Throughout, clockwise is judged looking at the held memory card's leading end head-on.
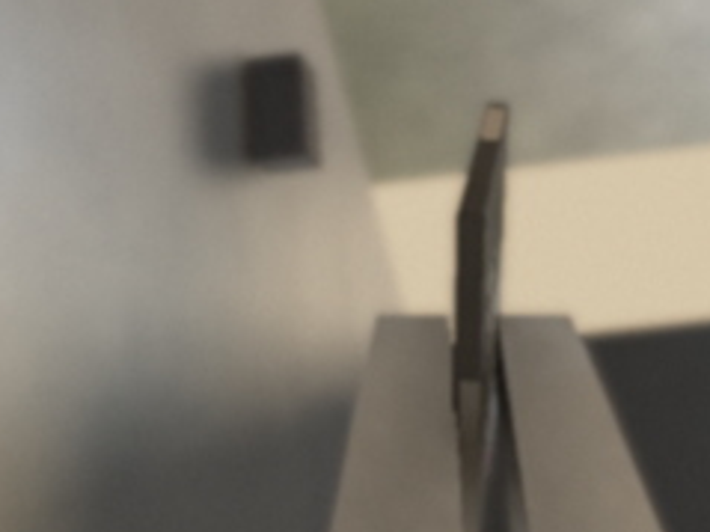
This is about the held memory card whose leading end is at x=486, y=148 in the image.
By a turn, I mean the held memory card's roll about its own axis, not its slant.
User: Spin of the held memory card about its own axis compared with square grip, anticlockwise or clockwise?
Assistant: clockwise
